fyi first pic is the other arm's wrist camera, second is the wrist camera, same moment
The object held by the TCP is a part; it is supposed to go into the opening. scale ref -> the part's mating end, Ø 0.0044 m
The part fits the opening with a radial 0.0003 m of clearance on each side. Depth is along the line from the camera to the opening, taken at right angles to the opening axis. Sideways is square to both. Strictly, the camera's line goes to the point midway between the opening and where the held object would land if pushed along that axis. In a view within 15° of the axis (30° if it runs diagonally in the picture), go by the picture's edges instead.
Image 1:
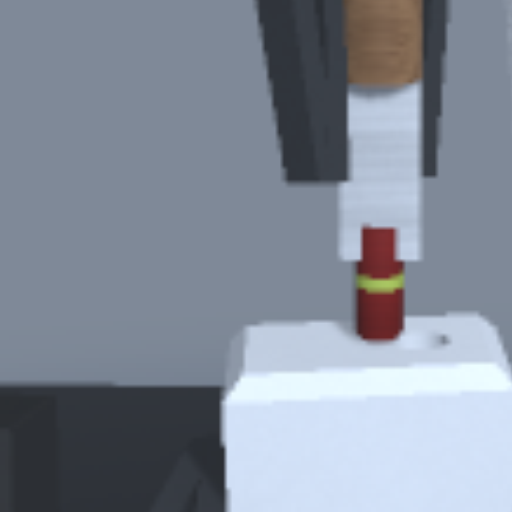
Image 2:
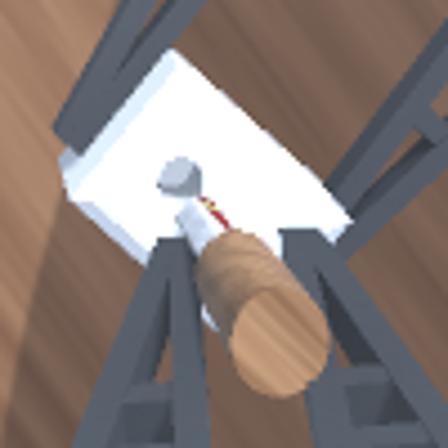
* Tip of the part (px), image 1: (378, 335)
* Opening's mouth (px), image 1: (421, 341)
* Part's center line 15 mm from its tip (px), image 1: (379, 170)
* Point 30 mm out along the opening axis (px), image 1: (401, 7)
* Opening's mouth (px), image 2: (180, 181)
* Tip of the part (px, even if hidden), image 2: (198, 216)
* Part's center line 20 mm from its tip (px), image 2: (230, 265)
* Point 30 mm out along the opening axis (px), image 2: (232, 278)
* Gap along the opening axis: 0.0003 m
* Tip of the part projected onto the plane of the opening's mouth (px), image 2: (198, 215)
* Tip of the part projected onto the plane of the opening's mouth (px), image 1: (378, 338)

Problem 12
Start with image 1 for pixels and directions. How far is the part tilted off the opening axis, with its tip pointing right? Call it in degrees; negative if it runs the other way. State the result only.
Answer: -4

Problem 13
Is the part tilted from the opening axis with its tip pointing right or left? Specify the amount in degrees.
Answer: 4 degrees left

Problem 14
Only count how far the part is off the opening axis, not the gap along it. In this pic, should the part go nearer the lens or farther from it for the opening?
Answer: Nearer

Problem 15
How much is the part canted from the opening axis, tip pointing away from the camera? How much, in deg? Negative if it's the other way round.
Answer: 3

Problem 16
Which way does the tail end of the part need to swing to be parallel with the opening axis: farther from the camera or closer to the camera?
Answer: Farther

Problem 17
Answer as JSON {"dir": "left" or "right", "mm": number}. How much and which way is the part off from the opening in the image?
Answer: {"dir": "left", "mm": 3.8}

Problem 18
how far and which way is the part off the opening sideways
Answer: 3.8 mm left
